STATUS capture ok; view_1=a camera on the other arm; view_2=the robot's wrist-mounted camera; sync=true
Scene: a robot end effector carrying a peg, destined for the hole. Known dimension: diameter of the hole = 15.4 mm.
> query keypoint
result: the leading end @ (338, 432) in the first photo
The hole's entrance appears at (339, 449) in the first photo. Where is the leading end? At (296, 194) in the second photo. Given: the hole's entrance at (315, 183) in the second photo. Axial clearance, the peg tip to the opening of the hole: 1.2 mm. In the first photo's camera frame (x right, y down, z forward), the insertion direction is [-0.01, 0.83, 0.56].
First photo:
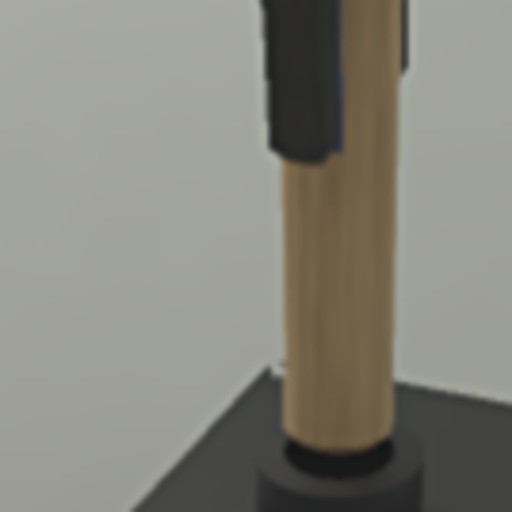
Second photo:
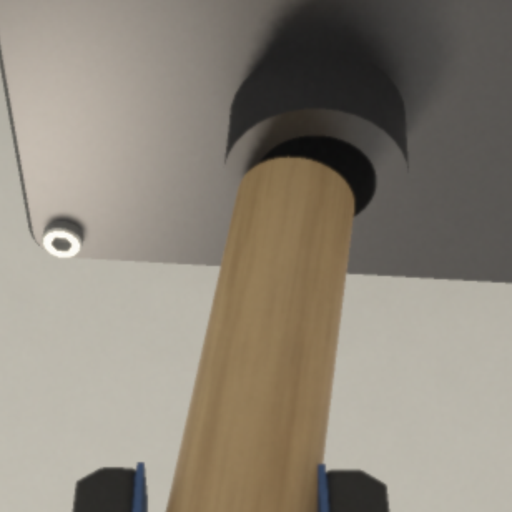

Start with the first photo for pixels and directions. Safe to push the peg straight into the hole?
Not yet. Tilt the peg's rear end 5.0° toward the camera, pivoting on its leading end. Move the peg 2.4 mm toward the camera. Then slide it straight in.
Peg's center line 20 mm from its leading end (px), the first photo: (339, 295)
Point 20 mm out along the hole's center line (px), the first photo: (338, 317)
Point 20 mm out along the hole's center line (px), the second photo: (311, 300)
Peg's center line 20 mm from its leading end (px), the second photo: (275, 314)
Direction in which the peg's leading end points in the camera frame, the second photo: [0.17, -0.75, 0.64]
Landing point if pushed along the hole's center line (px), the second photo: (296, 188)
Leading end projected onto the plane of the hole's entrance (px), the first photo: (338, 440)
